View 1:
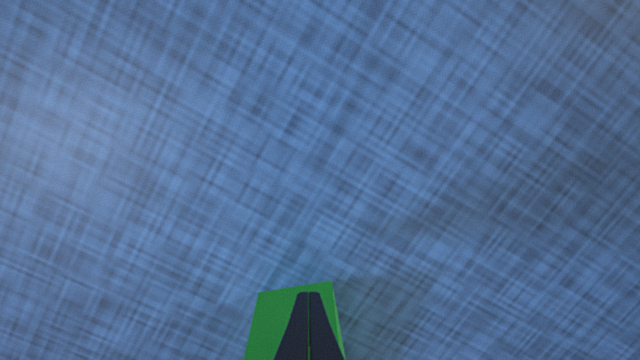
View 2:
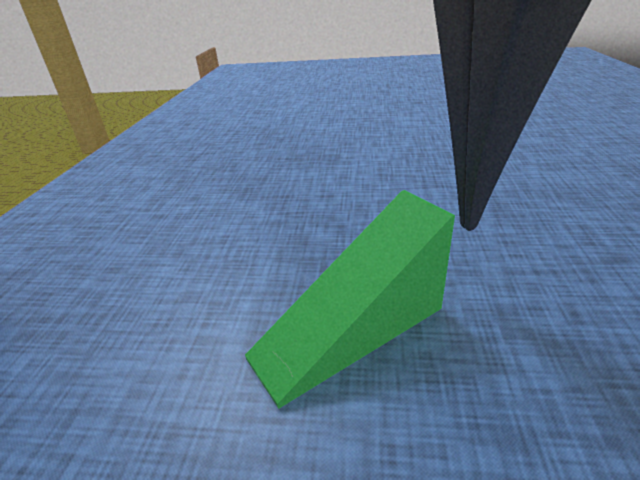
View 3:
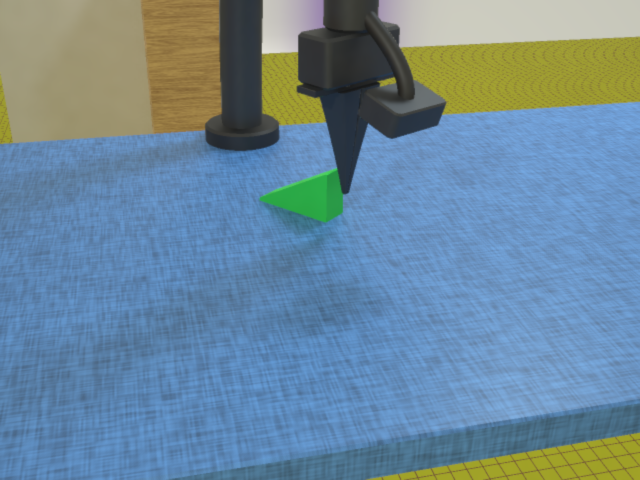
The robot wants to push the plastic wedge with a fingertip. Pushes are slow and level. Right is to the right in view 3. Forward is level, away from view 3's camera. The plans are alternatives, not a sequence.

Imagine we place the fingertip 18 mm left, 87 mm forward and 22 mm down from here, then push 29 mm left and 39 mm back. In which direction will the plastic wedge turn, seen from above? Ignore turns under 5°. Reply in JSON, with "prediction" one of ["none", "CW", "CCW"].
{"prediction": "CCW"}

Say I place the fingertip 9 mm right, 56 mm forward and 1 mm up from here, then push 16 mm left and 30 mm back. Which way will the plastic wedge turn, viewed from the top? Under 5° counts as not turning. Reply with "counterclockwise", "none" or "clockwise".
clockwise

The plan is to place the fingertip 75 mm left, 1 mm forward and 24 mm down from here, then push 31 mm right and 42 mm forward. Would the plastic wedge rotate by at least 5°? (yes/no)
yes

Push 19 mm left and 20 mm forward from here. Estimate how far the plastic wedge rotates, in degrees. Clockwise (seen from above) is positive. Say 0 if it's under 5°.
0

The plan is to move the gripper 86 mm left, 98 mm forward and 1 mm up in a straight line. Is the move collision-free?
No.

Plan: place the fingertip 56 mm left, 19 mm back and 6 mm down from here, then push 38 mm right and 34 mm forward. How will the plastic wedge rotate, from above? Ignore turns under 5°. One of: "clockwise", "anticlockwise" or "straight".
anticlockwise
